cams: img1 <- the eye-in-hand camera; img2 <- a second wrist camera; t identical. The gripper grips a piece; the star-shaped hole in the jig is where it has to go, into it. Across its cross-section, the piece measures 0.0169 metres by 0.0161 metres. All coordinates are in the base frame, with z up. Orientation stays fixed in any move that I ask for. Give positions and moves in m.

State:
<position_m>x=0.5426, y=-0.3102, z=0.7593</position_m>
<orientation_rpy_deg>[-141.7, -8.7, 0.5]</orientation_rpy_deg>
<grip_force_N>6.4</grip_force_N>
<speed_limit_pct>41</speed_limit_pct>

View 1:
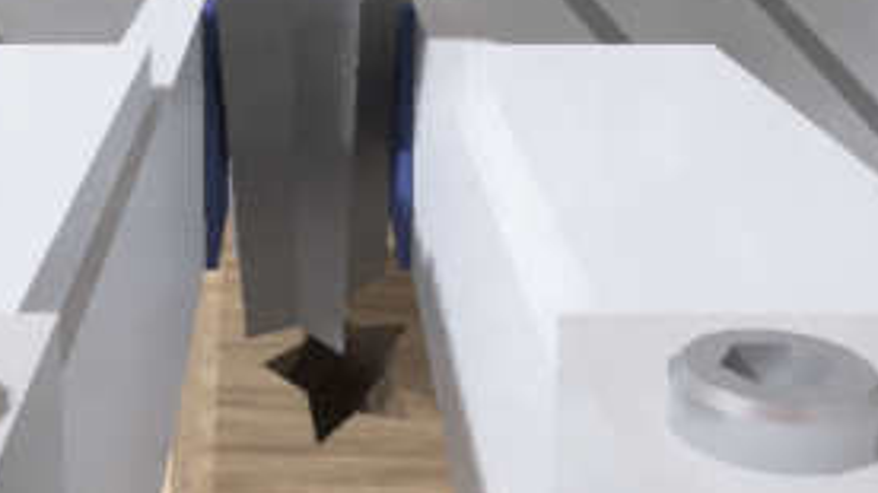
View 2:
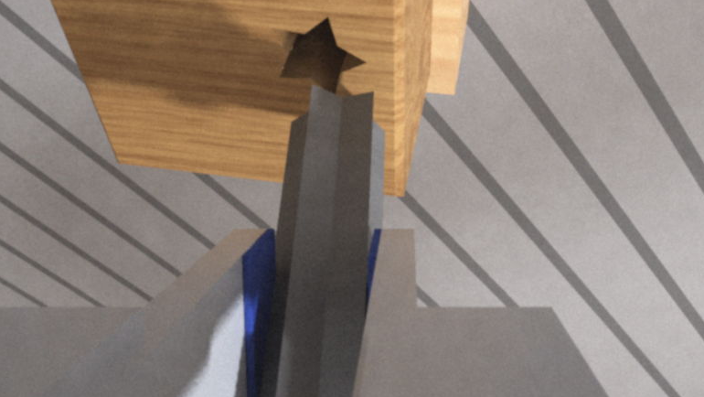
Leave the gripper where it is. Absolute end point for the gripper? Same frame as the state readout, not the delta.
x=0.5426, y=-0.3102, z=0.7593
